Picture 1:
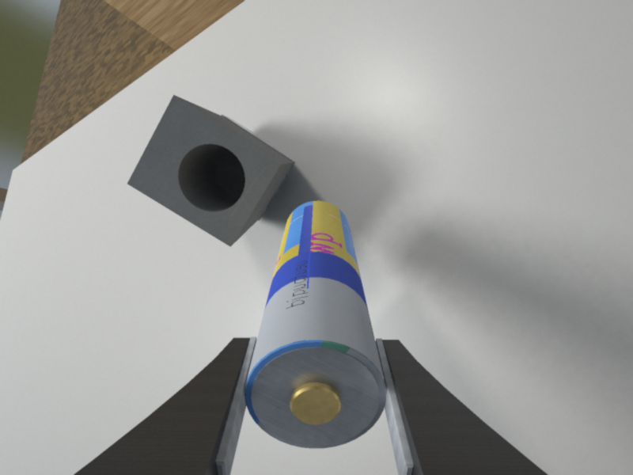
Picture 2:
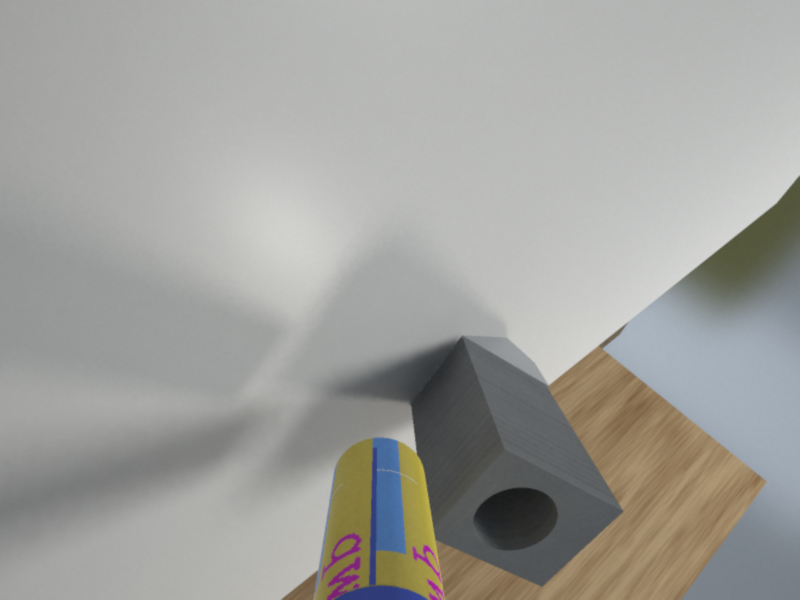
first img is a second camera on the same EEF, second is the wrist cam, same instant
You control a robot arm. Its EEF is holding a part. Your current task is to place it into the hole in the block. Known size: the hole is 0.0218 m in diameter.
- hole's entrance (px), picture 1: (211, 178)
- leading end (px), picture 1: (317, 231)
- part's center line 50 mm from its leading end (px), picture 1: (316, 320)
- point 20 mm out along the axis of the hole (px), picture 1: (189, 182)
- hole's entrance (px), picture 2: (515, 520)
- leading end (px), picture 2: (379, 477)
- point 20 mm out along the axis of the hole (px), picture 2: (541, 598)
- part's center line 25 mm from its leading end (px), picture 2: (379, 562)
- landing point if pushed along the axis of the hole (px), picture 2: (379, 471)
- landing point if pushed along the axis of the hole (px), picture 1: (317, 230)
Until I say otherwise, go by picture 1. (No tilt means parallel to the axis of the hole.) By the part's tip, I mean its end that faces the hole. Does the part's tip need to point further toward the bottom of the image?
Yes
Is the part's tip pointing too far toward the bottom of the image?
No
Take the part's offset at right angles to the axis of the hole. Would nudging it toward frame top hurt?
No
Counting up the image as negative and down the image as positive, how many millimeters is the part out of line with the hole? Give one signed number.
+17.0 mm
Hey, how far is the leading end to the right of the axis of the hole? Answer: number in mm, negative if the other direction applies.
+34.3
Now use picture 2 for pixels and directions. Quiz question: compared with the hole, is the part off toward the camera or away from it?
Toward it
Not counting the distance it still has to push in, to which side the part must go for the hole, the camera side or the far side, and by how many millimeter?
To the far side, 23.2 mm.
